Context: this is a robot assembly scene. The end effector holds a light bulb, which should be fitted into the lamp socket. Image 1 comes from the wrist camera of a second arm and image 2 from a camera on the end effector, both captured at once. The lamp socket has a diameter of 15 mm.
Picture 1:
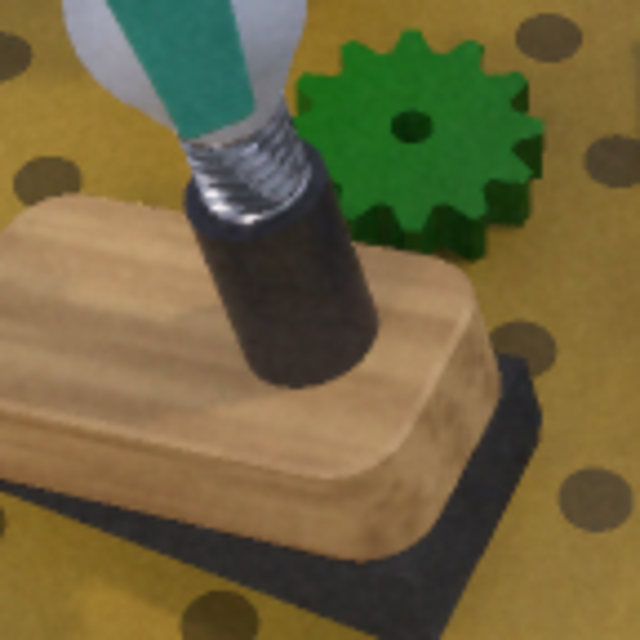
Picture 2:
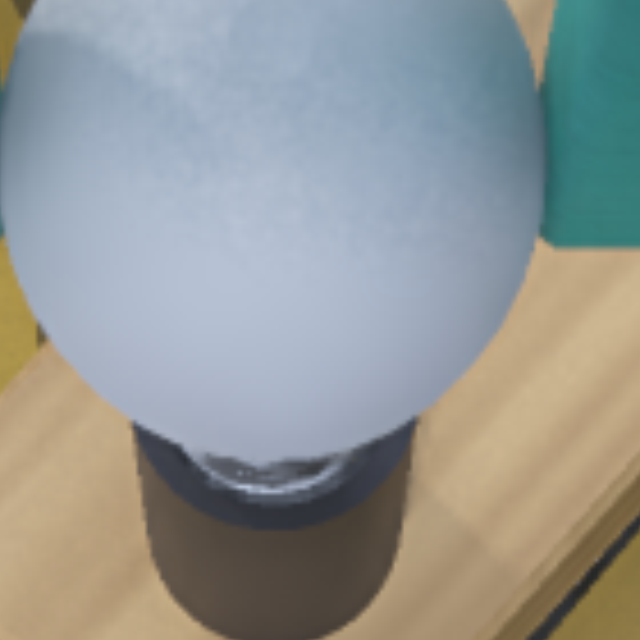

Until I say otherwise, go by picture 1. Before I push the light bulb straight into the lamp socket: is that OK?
Yes. It's lined up and straight, so push it straight in.
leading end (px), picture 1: [257, 185]
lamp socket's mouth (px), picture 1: [254, 186]
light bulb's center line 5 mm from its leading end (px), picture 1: [246, 156]
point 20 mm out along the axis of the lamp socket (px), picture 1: [209, 66]
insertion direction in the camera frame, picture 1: [0.22, 0.67, 0.71]
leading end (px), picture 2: [271, 388]
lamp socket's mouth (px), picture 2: [274, 383]
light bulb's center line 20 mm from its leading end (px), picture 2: [271, 257]
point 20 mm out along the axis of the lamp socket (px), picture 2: [274, 252]
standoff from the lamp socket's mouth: 0.2 mm
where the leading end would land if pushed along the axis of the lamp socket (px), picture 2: [271, 389]
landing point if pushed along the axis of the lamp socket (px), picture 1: [257, 186]
